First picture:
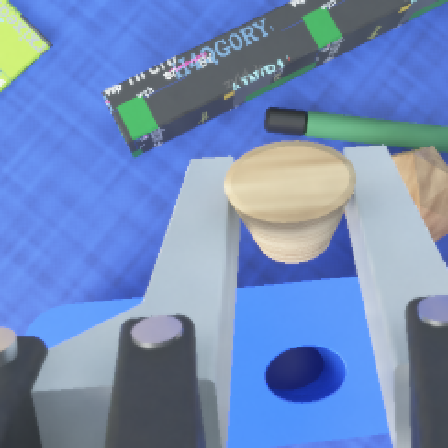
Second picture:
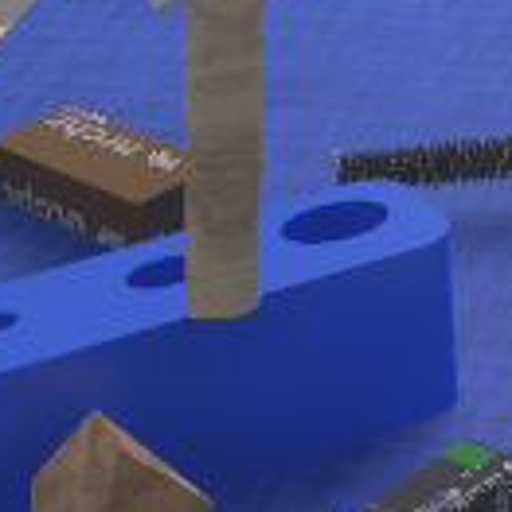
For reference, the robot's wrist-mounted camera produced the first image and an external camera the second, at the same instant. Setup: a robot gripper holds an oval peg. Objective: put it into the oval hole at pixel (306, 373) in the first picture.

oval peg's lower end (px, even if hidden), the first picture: (294, 240)
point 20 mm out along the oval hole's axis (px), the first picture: (316, 379)
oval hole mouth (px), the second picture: (165, 271)
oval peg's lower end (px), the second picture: (222, 310)
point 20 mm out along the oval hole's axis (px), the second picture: (157, 189)
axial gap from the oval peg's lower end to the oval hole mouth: 4.6 mm
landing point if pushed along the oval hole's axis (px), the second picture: (224, 329)
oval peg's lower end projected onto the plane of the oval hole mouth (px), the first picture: (292, 242)

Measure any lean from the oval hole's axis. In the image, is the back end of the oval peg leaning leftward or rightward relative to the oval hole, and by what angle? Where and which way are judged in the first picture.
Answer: Leftward, 5.7°

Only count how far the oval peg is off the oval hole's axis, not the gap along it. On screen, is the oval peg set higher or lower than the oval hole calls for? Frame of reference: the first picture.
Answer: higher

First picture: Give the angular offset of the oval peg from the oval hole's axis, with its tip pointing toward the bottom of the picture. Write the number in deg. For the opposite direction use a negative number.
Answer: -1.1

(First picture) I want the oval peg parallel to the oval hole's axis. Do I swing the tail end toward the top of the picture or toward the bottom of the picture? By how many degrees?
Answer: up, 1.1°

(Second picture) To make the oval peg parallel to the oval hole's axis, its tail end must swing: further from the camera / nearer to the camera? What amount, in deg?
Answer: nearer, 2.7°
